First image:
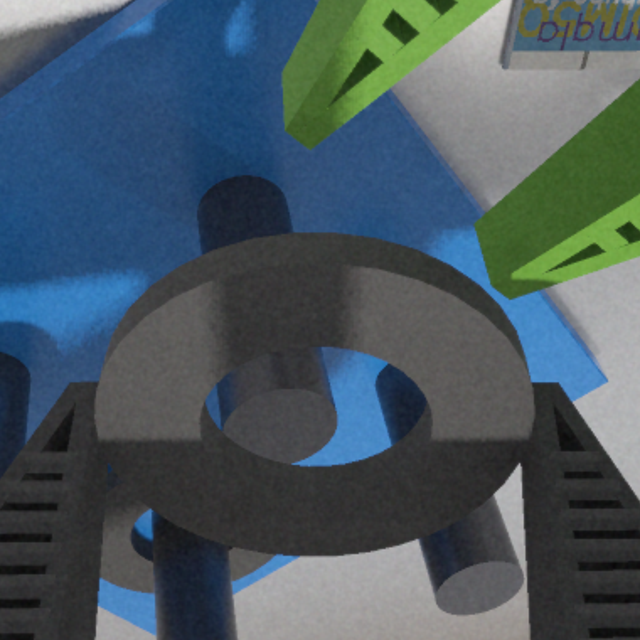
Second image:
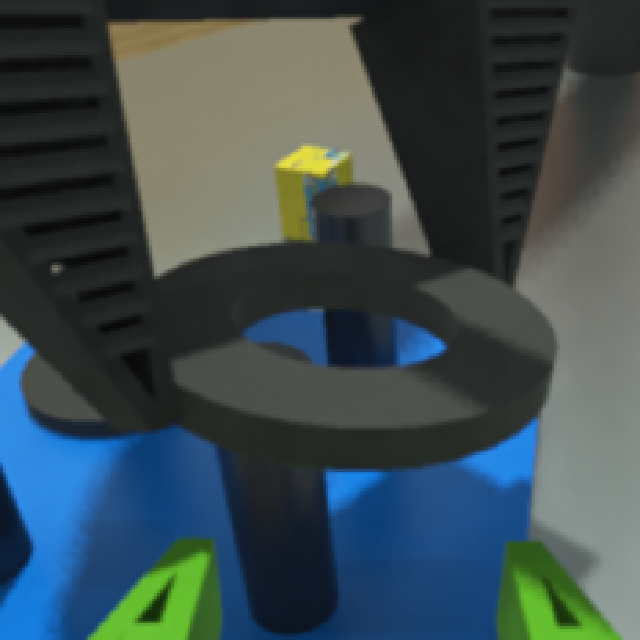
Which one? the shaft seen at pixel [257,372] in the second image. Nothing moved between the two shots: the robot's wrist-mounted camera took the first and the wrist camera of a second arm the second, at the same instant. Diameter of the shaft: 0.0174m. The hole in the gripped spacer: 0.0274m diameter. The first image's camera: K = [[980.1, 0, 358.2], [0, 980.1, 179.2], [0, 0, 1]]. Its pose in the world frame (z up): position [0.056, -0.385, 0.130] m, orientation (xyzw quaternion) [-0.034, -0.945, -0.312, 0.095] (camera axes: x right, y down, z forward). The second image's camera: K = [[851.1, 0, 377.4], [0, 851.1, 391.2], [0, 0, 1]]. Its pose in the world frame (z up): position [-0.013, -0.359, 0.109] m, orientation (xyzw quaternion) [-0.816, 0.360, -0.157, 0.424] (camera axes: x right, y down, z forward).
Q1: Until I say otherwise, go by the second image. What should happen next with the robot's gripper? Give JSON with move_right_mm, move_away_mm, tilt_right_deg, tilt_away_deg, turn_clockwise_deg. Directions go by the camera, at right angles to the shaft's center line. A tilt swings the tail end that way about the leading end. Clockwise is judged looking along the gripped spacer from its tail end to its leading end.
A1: {"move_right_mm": -12.1, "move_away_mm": 21.6, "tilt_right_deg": -8, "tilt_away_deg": -6, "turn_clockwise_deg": 0}
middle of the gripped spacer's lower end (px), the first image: (316, 394)
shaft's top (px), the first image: (280, 429)
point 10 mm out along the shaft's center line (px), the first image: (290, 484)
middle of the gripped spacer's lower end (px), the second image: (343, 354)
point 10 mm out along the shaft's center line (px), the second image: (248, 316)
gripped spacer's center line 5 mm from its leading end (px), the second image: (346, 317)
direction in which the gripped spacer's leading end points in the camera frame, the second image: [-0.08, 0.87, 0.49]
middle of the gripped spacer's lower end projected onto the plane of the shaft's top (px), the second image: (352, 450)
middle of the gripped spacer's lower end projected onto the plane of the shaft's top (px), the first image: (297, 306)
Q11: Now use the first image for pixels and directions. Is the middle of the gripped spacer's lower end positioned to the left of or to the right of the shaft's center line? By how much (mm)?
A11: right, 5.6 mm
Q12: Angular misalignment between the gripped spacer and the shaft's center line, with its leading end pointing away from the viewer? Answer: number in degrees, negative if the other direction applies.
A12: 1.6
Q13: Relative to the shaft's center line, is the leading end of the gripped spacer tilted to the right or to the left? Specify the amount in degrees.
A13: right, 9.9°
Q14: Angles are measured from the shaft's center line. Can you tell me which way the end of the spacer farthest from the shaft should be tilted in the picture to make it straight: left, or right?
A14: Right
